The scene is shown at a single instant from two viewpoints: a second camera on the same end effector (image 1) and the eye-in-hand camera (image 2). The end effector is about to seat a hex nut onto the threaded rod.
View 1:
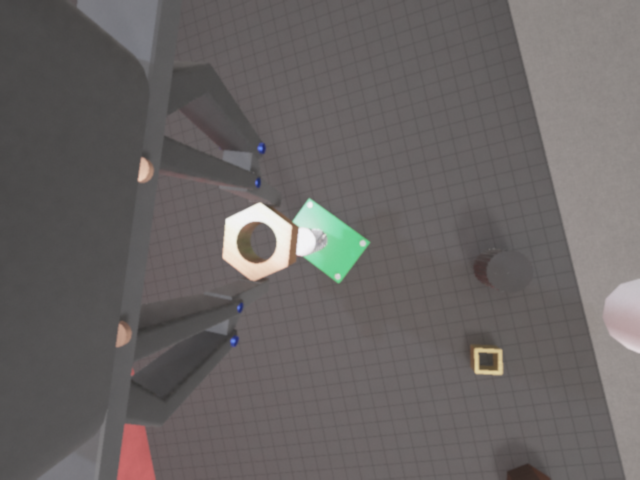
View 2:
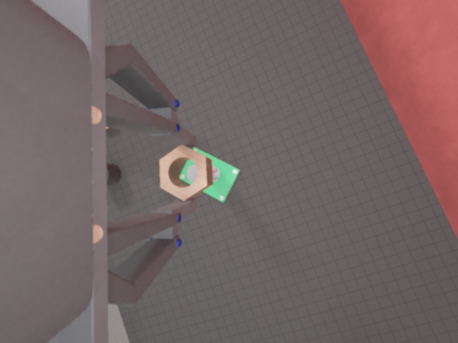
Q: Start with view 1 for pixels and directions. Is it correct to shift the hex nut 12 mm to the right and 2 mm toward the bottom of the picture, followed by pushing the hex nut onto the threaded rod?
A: Yes. It's already straight, so go ahead.
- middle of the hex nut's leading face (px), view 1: [268, 240]
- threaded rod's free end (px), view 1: [301, 241]
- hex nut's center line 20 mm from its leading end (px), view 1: [256, 242]
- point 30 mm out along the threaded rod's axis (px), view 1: [292, 242]
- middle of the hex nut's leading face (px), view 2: [191, 173]
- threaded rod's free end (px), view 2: [195, 173]
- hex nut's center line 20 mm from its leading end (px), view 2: [182, 172]
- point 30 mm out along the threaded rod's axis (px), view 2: [185, 173]
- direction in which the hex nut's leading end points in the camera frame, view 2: [0.17, 0.04, 0.98]
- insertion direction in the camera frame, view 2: [0.16, 0.02, 0.99]
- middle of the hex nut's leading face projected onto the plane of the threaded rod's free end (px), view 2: [205, 173]
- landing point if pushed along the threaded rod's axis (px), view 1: [287, 239]
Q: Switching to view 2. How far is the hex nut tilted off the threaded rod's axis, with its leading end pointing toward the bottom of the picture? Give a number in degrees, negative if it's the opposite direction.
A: 1.1
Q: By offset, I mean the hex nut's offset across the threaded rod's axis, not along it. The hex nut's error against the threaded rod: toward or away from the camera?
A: Toward
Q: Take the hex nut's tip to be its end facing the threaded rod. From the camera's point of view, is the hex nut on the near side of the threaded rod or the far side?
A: The near side.
